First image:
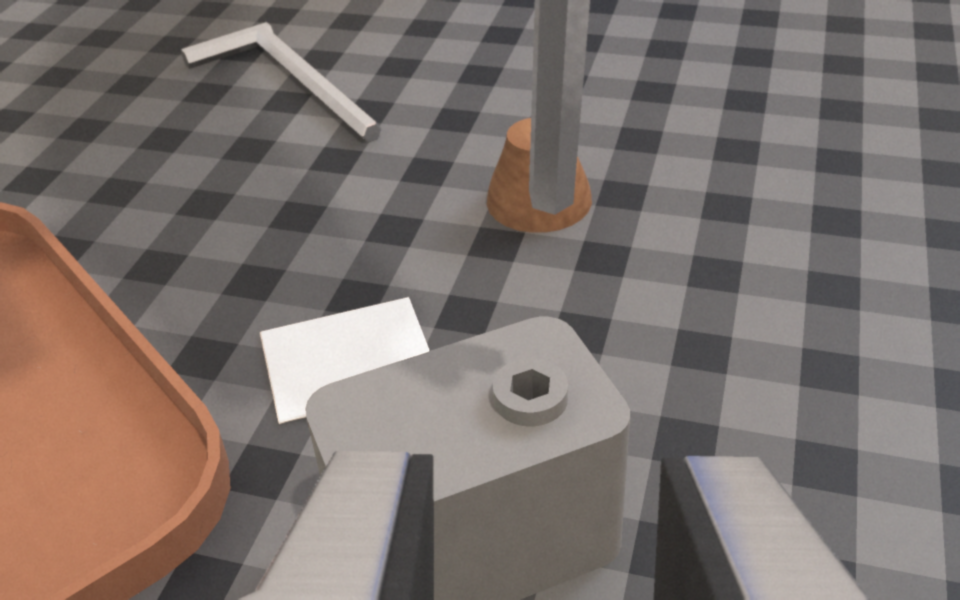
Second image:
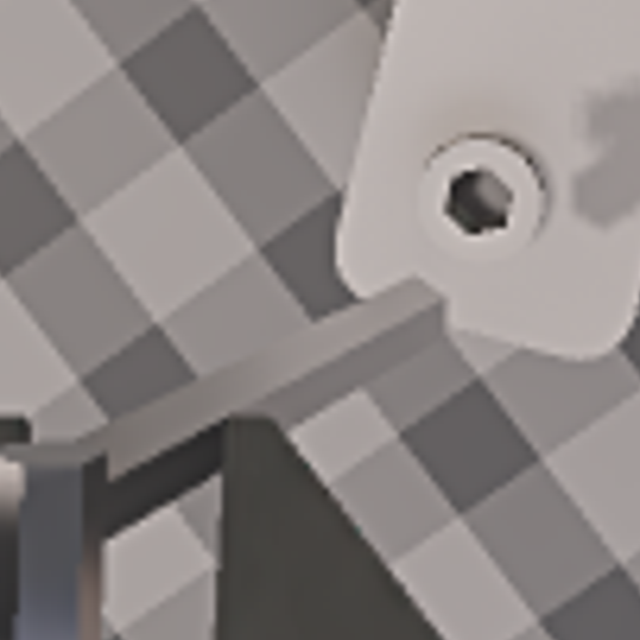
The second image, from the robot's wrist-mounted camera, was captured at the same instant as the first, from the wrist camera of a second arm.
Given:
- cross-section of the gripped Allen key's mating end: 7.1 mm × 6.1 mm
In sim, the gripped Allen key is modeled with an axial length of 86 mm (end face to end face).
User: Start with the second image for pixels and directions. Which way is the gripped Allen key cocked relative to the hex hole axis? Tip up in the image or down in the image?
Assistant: Down
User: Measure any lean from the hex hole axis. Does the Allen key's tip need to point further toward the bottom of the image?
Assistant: No
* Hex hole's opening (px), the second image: [479, 201]
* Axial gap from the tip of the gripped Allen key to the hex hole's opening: 41.1 mm
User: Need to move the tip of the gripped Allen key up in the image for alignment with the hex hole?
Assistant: Yes
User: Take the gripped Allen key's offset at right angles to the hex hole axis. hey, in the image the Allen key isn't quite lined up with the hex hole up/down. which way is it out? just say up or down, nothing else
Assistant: down
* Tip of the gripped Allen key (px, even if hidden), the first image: [550, 199]
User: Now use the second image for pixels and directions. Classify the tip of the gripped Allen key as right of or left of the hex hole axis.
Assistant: Left
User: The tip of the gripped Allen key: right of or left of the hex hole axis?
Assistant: Left
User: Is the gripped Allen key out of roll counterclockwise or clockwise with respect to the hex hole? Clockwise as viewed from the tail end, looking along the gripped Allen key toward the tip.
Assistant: Counterclockwise
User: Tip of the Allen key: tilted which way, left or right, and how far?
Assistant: 10° to the right
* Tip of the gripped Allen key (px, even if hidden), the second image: [414, 313]
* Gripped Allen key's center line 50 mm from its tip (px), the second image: [231, 412]
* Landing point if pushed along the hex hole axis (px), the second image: [446, 219]
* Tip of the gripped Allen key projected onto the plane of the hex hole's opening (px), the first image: [551, 390]
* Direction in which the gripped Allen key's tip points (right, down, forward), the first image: [0.02, 0.60, 0.80]
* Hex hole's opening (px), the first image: [530, 384]
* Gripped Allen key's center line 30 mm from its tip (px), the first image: [560, 36]
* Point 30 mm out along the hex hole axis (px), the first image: [527, 251]
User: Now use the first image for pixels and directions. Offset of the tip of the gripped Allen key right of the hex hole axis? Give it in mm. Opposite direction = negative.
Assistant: +3.8
